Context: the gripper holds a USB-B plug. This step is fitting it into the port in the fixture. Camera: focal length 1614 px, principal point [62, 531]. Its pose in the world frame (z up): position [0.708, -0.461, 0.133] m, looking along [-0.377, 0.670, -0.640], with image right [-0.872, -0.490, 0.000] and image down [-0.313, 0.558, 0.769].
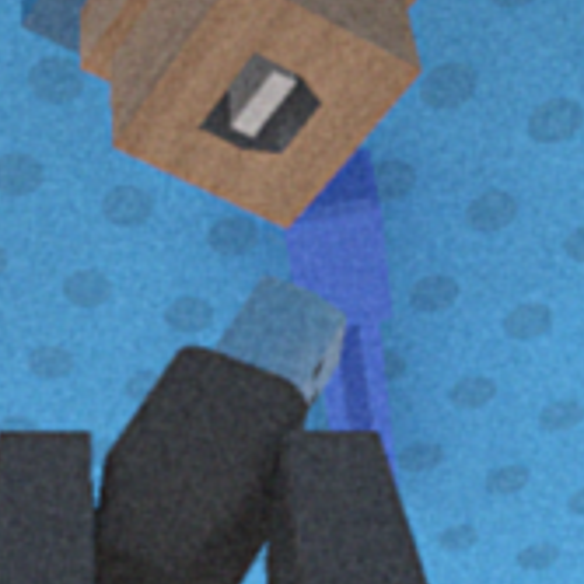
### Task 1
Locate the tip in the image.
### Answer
[301, 322]
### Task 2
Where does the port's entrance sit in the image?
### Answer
[264, 110]
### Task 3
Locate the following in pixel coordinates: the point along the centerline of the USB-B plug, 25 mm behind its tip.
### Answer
[162, 542]
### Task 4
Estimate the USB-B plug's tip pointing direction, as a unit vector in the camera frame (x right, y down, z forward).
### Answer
[0.48, -0.71, 0.52]
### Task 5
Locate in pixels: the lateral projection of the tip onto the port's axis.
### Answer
[285, 272]
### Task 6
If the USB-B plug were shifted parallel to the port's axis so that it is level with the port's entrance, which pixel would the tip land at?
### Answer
[279, 160]
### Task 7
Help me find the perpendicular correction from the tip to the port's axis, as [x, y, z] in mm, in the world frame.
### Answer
[4.3, -3.7, 0.0]
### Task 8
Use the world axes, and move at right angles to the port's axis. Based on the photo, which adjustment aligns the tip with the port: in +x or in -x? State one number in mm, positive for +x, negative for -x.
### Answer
4.3
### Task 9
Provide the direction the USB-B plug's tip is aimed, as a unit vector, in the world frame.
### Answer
[-0.39, -0.28, -0.87]
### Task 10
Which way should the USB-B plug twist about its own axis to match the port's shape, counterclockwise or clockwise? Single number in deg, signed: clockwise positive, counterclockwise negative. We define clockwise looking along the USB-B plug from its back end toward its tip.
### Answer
29.3
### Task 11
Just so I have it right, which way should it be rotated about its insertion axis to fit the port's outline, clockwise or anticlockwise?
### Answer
Clockwise
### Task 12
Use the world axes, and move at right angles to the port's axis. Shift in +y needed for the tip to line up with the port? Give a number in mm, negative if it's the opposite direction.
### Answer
-3.7
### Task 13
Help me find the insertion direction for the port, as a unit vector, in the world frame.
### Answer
[0.00, 0.00, -1.00]
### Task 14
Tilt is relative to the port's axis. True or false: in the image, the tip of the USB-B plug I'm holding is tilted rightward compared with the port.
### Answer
True
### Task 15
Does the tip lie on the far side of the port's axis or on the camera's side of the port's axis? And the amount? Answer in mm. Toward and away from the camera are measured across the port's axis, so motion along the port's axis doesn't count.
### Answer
Far side, 5.6 mm
